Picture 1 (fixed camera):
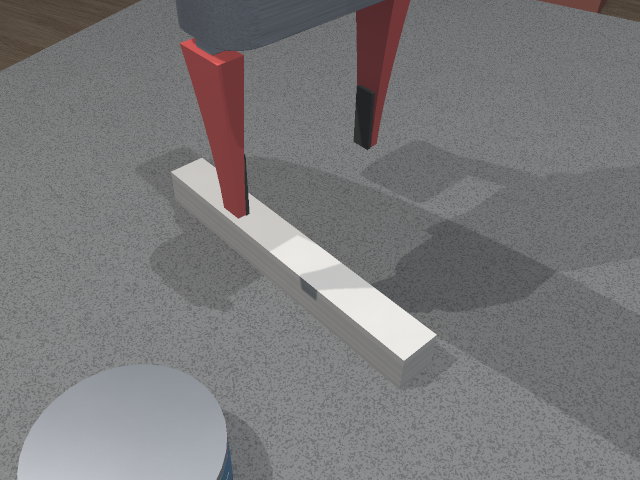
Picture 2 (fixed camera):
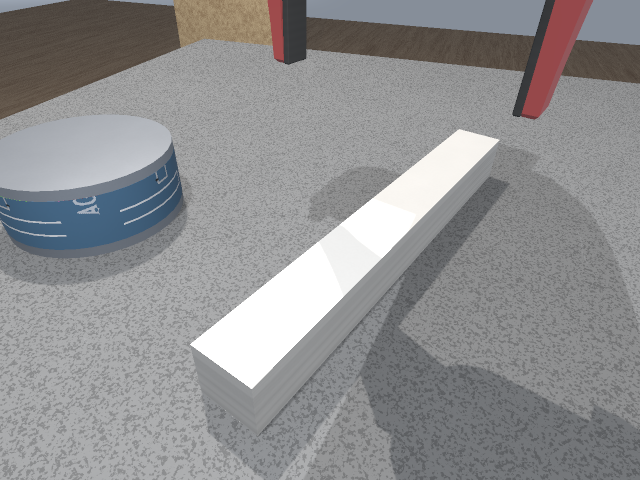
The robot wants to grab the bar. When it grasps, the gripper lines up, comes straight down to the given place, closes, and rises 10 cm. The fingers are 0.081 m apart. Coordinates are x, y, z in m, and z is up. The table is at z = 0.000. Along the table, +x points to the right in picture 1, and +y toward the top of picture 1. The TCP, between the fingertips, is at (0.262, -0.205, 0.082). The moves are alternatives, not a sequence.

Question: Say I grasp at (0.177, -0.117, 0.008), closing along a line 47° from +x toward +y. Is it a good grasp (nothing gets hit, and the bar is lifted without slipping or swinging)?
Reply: Yes

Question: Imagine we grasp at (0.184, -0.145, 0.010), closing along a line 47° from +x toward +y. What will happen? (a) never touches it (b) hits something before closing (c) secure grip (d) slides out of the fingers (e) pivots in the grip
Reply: c

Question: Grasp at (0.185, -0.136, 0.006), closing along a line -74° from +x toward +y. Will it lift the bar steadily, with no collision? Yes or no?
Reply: No

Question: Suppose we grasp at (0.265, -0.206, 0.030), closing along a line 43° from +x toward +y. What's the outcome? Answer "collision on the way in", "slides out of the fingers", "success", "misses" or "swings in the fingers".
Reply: misses

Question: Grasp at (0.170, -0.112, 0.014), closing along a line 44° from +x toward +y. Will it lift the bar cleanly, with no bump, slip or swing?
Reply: No.

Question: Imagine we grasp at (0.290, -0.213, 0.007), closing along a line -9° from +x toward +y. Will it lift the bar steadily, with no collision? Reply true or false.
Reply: false

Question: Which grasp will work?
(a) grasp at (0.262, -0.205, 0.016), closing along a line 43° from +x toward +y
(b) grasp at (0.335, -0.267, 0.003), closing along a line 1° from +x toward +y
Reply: (a)

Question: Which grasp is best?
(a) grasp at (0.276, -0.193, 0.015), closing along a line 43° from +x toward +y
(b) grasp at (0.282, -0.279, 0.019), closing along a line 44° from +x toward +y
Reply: (a)

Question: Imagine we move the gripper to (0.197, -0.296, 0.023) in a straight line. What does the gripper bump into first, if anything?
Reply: The can

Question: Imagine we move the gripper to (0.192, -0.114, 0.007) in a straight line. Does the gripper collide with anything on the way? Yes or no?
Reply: No
